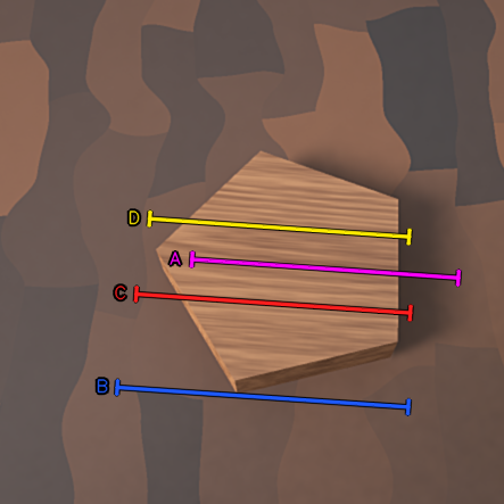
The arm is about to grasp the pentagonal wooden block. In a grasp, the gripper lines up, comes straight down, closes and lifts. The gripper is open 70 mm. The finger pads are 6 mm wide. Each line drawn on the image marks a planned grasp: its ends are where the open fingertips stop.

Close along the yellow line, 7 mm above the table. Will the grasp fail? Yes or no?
No
